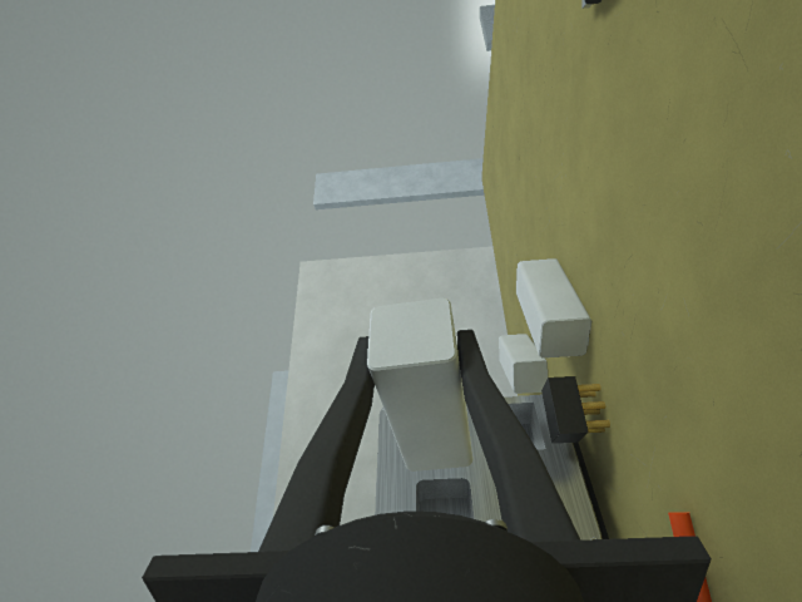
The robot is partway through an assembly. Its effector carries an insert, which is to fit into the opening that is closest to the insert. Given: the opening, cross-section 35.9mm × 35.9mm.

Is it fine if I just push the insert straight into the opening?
Not yet. Swing the insert's tail end 5° to the right, pivoting on its tip. Then slide it straight in.
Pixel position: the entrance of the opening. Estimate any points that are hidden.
(444, 506)
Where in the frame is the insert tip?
(437, 438)
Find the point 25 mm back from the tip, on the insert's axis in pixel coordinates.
(431, 412)
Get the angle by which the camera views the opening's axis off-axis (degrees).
23°
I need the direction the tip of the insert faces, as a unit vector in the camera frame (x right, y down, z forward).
[0.18, 0.70, 0.69]
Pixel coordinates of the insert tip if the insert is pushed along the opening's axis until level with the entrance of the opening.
(443, 507)
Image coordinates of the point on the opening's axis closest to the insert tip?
(438, 437)
